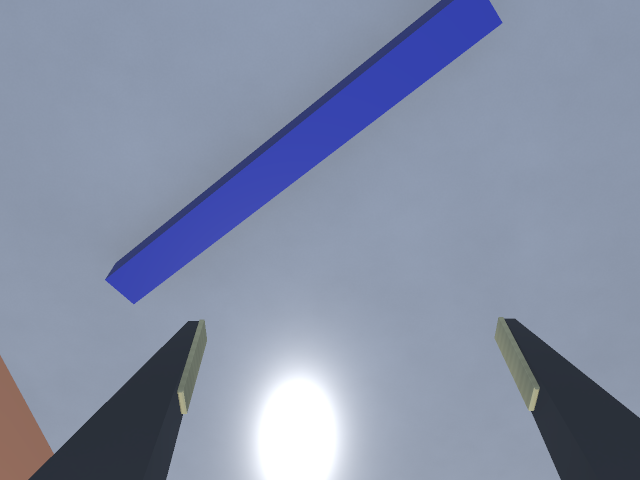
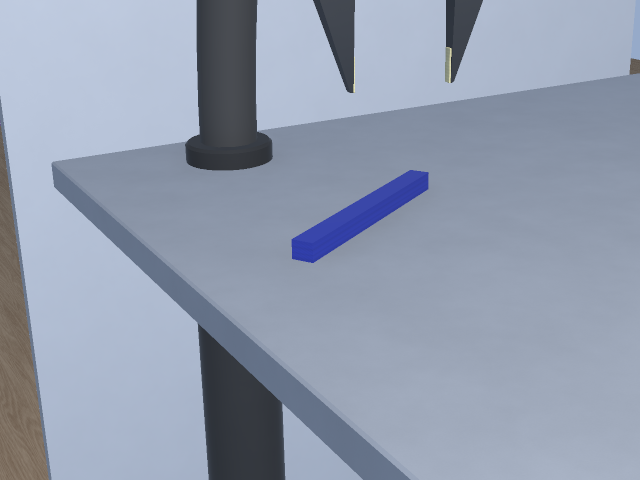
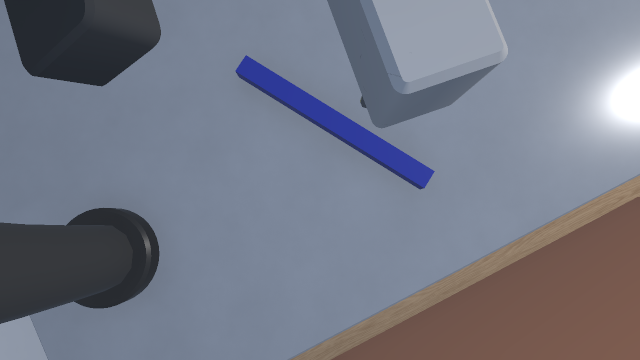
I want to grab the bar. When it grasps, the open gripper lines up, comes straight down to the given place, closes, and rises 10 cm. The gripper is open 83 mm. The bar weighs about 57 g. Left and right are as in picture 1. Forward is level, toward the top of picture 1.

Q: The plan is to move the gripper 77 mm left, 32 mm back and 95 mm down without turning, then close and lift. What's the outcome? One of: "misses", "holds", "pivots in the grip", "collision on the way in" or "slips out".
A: misses
